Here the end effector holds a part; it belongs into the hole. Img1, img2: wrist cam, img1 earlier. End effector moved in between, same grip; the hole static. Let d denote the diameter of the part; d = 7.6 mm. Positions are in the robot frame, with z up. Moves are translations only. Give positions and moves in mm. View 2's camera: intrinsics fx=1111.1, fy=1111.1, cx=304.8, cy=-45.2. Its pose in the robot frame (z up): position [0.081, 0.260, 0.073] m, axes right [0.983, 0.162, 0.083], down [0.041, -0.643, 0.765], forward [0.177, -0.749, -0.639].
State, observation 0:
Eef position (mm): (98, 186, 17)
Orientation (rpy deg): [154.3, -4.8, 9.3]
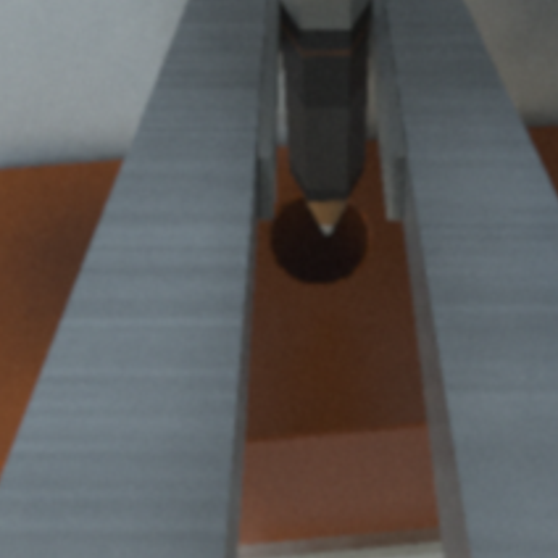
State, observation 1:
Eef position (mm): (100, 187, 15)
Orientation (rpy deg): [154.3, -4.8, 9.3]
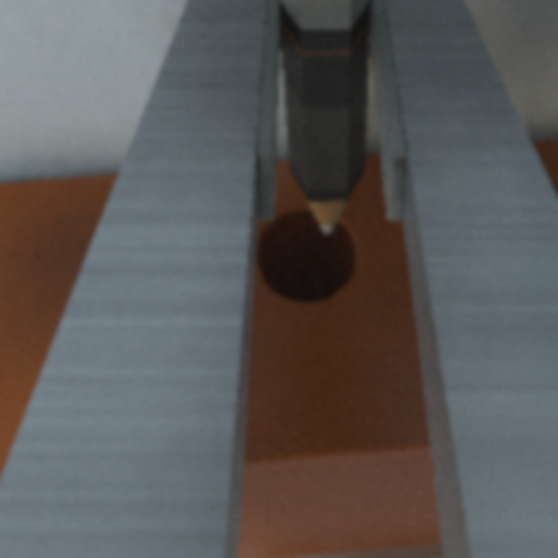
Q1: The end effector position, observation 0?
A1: (98, 186, 17)
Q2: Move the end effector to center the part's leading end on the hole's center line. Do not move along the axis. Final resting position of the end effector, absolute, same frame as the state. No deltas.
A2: (98, 187, 13)
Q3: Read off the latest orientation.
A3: [154.3, -4.8, 9.3]
